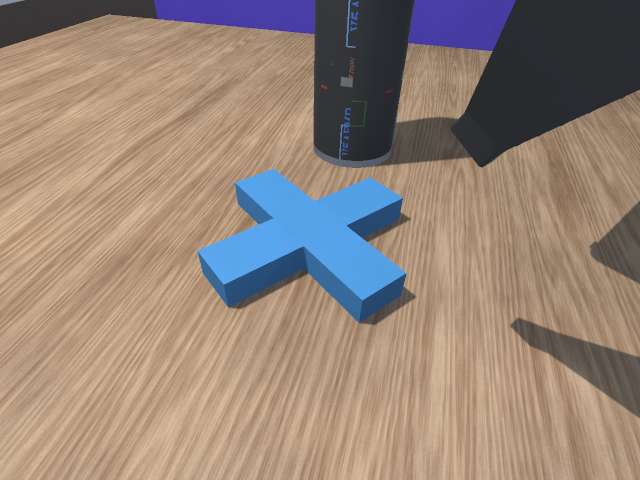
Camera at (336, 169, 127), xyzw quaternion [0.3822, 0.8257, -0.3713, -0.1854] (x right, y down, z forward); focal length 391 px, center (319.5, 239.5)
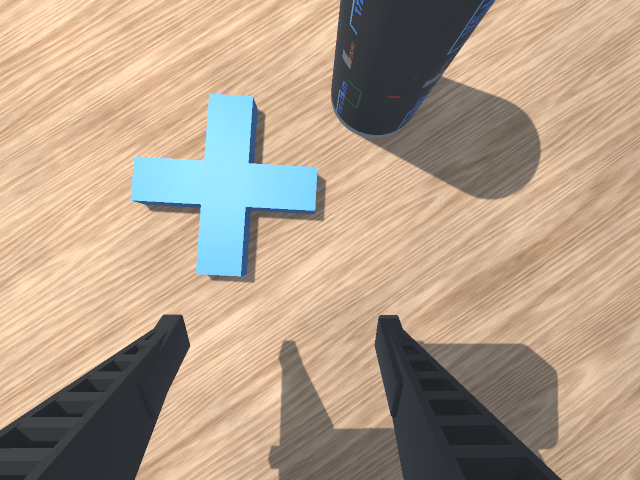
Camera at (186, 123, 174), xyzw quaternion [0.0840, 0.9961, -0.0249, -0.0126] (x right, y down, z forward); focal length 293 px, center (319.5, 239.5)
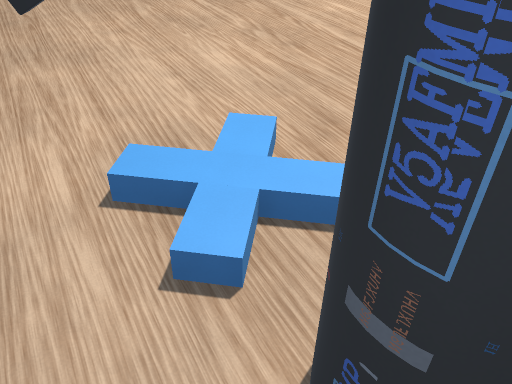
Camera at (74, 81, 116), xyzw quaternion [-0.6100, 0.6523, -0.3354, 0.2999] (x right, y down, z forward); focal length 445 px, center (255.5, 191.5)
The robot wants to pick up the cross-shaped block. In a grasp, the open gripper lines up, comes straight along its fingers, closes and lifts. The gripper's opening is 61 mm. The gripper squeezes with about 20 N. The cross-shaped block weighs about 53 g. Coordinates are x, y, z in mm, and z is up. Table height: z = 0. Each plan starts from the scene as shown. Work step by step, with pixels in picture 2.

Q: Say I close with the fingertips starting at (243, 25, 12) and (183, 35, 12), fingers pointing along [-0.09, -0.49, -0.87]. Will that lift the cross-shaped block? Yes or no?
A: Open fingertips: (185, 100) and (293, 102)
Their height above the table: 12 mm
Way in: clear.
The fingers overlap it by 6 mm from their tips.
Width at the pads: 24 mm
Once gripped, the pads press on it head-on.
Weight: about 53 g
Center of mass: (228, 186)
The pads can hold that.
Answer: Yes

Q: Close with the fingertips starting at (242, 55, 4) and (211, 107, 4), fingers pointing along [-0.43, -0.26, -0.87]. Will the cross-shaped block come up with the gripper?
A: Open fingertips: (199, 156) and (266, 236)
Their height above the table: 4 mm
Way in: a finger hits the cross-shaped block at (167, 158).
Answer: No.

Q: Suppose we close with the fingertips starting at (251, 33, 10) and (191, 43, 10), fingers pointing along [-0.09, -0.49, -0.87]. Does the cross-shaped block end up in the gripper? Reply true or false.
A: Open fingertips: (174, 117) and (282, 119)
Their height above the table: 10 mm
Way in: clear.
The fingers overlap it by 8 mm from their tips.
Width at the pads: 23 mm
Once gripped, the pads press on it head-on.
Weight: about 53 g
Center of mass: (228, 186)
The pads can hold that.
Answer: true

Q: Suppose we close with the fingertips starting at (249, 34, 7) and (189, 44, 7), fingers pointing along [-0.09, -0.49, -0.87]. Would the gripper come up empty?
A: Open fingertips: (179, 120) and (285, 122)
Their height above the table: 7 mm
Way in: clear.
The fingers overlap it by 11 mm from their tips.
Width at the pads: 24 mm
Once gripped, the pads press on it head-on.
Weight: about 53 g
Center of mass: (228, 186)
The pads can hold that.
Answer: No
